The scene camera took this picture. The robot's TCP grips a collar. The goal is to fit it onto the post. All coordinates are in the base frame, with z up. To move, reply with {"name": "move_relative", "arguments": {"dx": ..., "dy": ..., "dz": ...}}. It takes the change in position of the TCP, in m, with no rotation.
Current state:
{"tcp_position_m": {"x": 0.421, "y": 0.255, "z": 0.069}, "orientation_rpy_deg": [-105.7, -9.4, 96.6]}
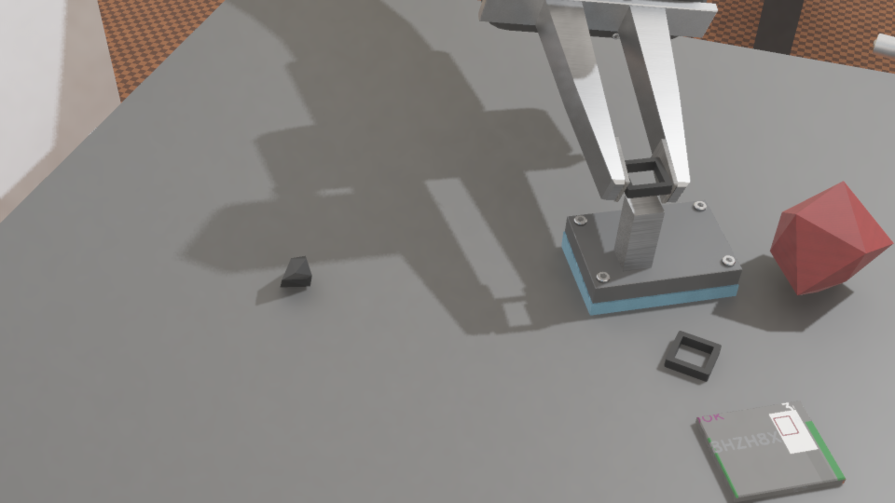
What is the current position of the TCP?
{"x": 0.421, "y": 0.255, "z": 0.069}
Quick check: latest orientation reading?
[-105.7, -9.4, 96.6]
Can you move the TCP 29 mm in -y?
{"name": "move_relative", "arguments": {"dx": 0.000, "dy": -0.029, "dz": 0.000}}
